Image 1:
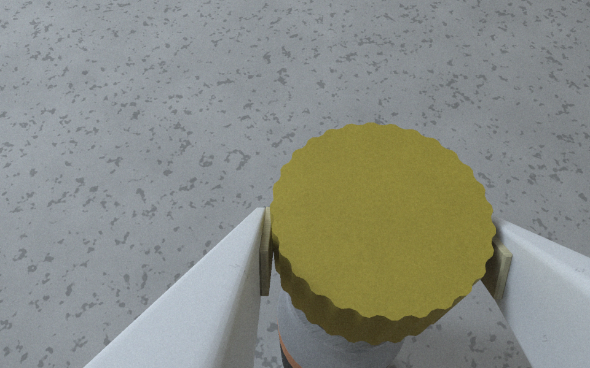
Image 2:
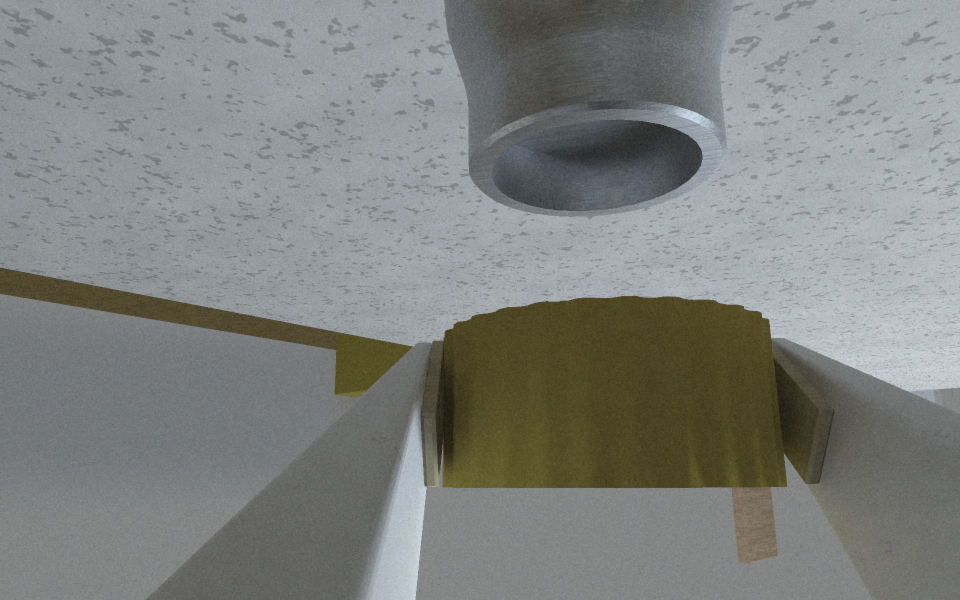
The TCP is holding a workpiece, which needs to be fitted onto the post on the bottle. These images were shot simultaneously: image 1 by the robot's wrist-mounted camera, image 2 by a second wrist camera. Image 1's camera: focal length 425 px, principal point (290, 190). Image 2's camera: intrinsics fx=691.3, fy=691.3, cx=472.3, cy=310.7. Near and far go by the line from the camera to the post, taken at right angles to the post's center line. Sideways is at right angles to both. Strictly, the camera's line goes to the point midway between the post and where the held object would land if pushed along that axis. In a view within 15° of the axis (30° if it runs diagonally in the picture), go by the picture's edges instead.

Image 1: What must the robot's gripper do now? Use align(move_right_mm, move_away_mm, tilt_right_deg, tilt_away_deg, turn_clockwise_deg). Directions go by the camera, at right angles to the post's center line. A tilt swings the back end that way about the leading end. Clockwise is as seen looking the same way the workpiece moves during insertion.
align(-0.4, -0.3, 0, 0, 0)

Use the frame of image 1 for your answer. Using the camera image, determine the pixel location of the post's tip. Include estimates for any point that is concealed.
(351, 284)

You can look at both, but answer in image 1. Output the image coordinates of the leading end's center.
(365, 249)

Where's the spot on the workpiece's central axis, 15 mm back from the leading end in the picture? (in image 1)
(374, 225)

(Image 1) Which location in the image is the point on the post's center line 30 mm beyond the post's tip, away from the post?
(363, 249)

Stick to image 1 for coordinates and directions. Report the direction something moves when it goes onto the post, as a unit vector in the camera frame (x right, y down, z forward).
[0.00, 0.52, 0.85]

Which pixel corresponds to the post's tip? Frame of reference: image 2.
(594, 171)

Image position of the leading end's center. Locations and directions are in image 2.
(600, 336)

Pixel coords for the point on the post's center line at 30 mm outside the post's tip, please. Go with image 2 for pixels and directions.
(603, 336)

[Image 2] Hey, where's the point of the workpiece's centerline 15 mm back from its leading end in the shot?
(604, 426)

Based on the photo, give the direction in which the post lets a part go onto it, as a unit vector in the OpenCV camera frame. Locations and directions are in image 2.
[-0.01, -0.97, 0.24]

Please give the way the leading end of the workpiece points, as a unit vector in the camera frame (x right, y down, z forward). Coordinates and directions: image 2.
[0.00, -0.97, 0.24]

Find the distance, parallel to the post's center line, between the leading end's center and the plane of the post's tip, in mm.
30.1 mm

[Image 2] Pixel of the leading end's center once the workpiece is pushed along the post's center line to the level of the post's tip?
(591, 172)

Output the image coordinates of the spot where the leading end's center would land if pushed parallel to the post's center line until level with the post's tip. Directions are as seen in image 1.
(352, 284)

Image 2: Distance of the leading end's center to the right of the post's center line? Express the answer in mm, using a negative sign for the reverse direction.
-0.5

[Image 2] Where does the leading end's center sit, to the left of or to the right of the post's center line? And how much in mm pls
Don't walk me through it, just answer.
left, 0.5 mm
